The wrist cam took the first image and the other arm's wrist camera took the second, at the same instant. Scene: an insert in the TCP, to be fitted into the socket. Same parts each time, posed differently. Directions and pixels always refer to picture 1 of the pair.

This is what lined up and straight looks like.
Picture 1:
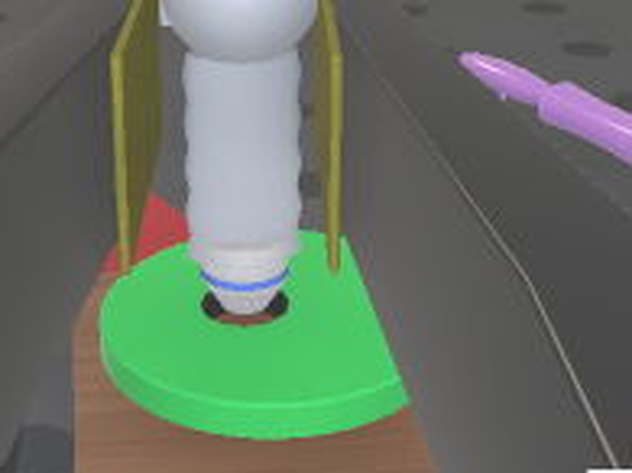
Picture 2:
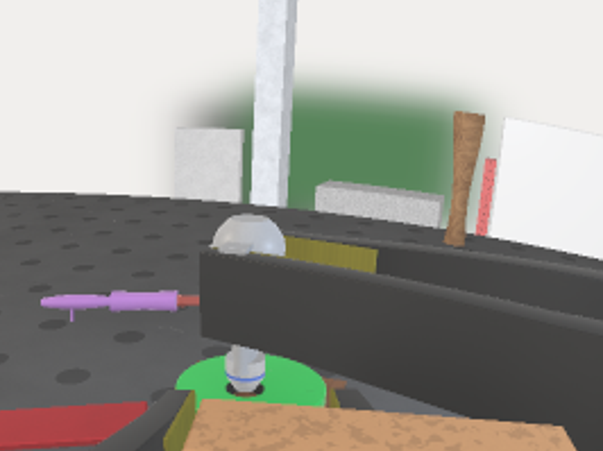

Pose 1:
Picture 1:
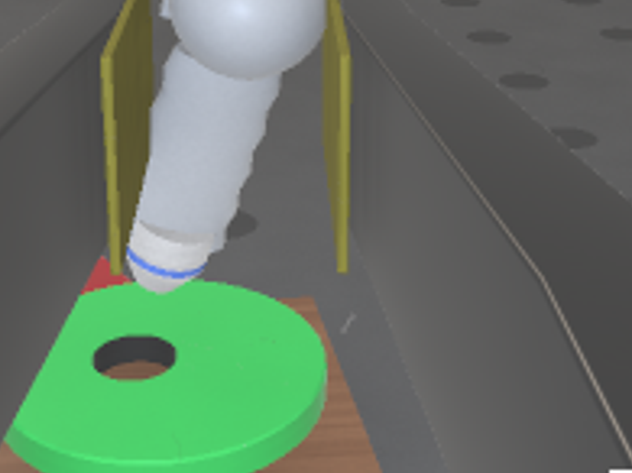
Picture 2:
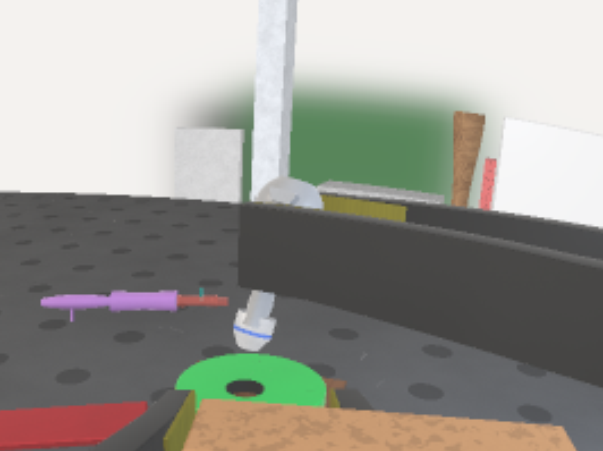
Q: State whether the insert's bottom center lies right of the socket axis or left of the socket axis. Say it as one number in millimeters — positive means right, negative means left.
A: 3
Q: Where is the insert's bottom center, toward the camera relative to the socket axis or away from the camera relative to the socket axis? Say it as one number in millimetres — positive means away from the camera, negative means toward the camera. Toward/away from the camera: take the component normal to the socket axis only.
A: 1
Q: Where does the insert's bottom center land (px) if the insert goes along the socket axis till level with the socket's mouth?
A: (158, 353)

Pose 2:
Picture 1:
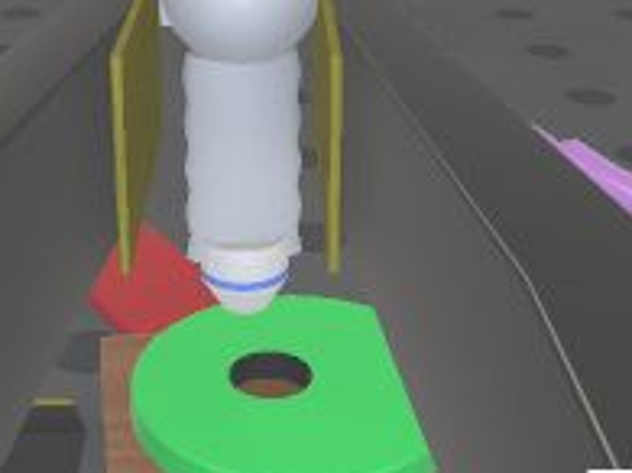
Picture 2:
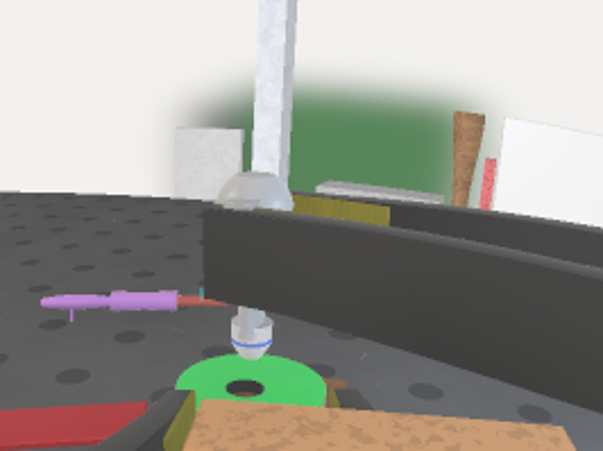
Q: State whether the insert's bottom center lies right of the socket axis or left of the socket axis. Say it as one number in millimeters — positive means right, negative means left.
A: -4
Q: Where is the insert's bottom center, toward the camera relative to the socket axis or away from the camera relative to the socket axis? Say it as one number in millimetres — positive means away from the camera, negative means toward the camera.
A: -3
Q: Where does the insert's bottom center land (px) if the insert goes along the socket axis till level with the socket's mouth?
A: (244, 387)

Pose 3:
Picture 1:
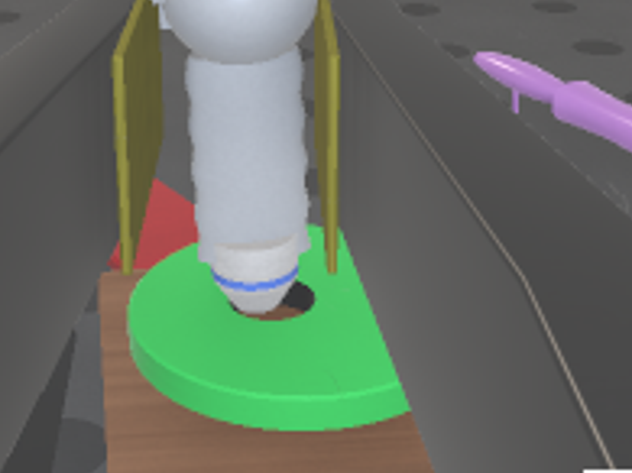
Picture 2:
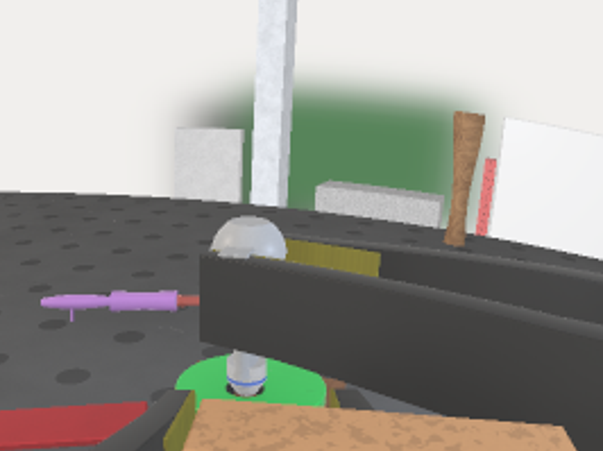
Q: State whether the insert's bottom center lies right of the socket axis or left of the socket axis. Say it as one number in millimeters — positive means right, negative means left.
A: -2
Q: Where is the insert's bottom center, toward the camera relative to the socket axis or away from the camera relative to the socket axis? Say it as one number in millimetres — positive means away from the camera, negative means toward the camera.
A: -1
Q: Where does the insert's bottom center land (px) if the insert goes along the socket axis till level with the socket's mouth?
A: (256, 303)
